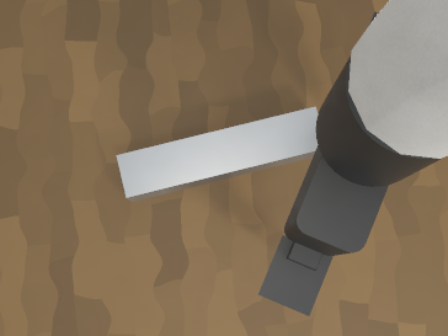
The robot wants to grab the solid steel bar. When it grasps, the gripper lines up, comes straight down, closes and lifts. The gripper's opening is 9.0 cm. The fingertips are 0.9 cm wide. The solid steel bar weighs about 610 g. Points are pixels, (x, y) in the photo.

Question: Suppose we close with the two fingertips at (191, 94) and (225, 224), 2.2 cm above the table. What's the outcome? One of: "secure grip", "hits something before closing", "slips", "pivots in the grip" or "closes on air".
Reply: closes on air
